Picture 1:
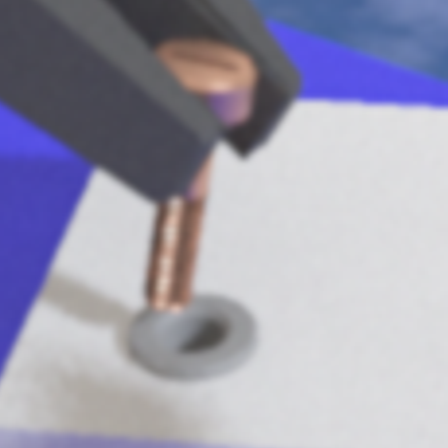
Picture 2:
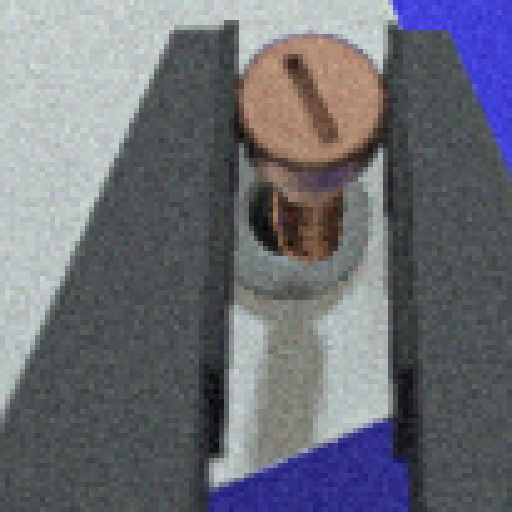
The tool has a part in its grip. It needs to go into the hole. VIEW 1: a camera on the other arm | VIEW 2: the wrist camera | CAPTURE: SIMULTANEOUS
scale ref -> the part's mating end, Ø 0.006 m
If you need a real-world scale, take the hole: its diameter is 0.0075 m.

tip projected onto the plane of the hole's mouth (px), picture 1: (168, 327)
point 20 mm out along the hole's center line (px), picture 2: (326, 162)

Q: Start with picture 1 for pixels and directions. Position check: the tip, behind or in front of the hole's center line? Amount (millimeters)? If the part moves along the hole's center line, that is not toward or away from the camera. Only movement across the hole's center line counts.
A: 1 mm behind

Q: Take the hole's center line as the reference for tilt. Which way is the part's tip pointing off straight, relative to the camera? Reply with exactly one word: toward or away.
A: toward

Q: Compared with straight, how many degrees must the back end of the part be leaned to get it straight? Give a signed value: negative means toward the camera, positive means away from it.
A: -3°
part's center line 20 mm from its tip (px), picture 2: (310, 149)

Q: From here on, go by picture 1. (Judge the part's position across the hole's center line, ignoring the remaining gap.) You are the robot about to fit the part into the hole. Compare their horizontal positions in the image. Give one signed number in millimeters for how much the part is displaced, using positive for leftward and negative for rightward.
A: +3 mm
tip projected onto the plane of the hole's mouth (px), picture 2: (302, 242)
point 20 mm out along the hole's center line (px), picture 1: (182, 182)
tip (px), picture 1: (166, 298)
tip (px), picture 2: (310, 233)

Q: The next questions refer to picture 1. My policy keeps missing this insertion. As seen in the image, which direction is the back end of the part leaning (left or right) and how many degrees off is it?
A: Right, 12 degrees
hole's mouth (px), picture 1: (192, 328)
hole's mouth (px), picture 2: (289, 214)
